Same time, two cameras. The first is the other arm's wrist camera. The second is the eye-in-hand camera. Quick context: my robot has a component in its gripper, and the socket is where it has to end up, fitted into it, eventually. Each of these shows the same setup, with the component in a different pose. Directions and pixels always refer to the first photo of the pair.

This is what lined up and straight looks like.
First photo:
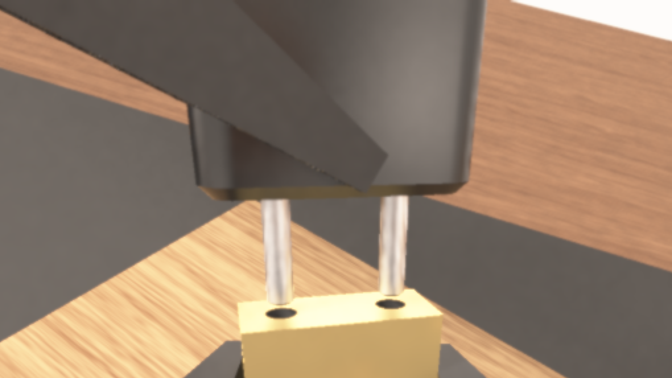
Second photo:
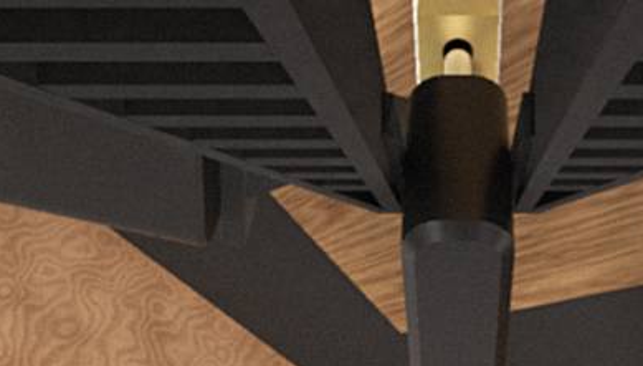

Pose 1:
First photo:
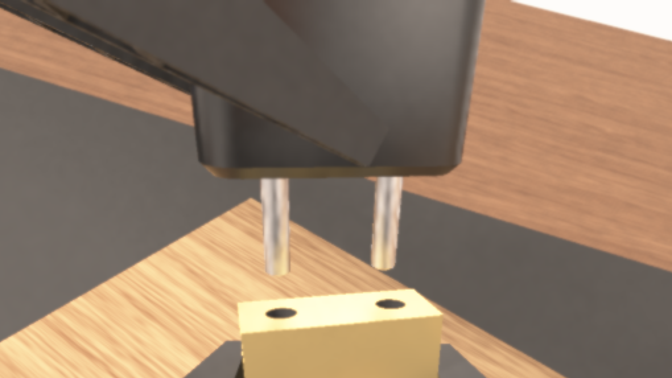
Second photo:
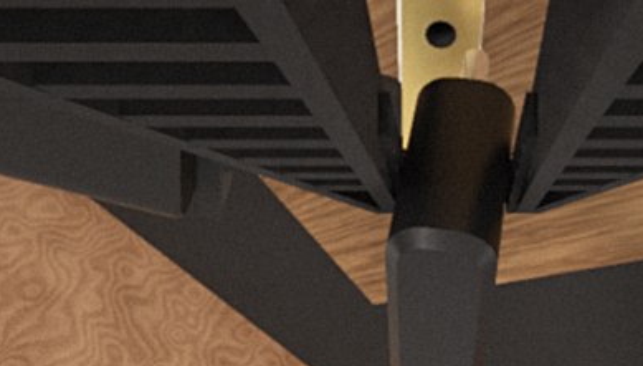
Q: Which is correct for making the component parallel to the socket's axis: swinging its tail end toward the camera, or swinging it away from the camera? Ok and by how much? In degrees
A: 6 deg away

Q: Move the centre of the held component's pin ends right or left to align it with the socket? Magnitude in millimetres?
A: 0.9 mm right

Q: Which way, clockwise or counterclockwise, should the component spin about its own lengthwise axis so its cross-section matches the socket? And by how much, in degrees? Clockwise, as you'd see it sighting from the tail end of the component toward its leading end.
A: 0 deg
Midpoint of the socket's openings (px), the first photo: [337, 308]
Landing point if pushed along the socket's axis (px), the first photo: [331, 296]
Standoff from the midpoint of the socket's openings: 5.1 mm
